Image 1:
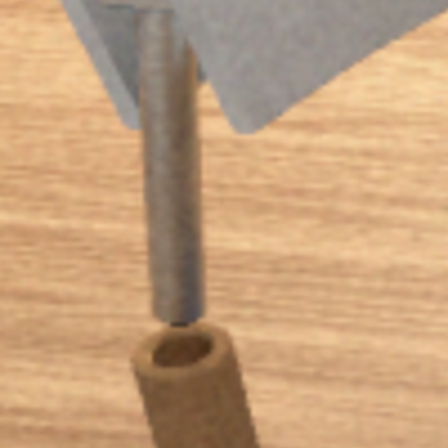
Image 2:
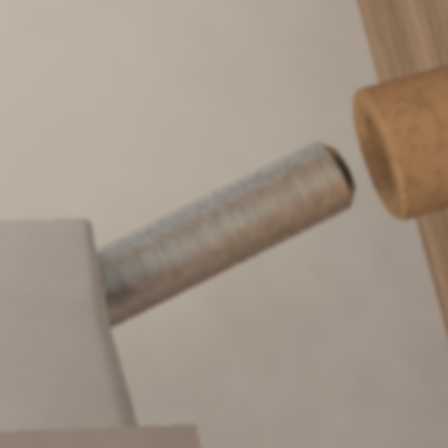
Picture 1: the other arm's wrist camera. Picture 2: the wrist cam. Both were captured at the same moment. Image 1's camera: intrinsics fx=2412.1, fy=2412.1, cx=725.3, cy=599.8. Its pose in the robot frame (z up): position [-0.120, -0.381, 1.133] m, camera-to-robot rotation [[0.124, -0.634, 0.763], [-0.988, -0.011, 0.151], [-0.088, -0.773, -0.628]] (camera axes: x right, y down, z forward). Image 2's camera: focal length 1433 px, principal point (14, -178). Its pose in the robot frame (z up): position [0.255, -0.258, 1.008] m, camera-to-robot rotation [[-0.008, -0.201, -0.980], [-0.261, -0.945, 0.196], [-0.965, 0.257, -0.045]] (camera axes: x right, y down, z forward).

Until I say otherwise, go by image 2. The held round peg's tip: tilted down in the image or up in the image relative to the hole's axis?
up
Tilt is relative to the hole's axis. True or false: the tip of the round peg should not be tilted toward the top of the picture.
True
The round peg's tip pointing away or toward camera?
away
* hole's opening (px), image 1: (181, 348)
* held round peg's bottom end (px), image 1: (179, 317)
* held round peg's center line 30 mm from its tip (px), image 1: (168, 88)
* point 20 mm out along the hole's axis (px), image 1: (141, 205)
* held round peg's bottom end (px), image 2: (342, 169)
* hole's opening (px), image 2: (376, 155)
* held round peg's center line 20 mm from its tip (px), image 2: (150, 265)
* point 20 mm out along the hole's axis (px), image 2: (170, 213)
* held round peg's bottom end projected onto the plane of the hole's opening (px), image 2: (380, 158)
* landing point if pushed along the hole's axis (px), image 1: (186, 343)
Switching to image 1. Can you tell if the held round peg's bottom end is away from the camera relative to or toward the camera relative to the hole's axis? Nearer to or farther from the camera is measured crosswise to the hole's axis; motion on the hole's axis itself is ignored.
away
